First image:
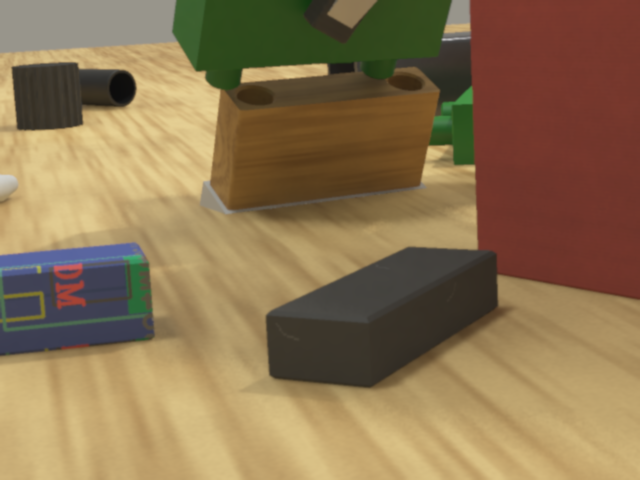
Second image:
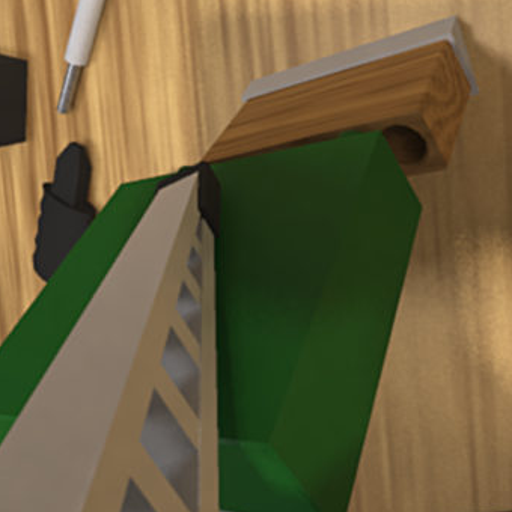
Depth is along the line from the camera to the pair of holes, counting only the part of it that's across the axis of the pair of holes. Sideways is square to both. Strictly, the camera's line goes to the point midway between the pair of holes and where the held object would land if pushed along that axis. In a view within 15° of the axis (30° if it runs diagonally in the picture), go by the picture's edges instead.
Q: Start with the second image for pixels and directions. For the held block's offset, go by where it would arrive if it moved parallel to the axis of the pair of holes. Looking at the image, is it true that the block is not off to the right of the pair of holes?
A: Yes
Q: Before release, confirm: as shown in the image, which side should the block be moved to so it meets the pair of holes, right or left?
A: Right
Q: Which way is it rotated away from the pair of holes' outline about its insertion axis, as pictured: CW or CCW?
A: CW
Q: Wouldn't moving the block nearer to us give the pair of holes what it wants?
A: Yes
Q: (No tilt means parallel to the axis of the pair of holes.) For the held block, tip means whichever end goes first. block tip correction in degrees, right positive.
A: 4
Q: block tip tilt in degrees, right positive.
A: -4
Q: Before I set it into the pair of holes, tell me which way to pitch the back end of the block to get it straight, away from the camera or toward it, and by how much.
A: Toward the camera by 2°
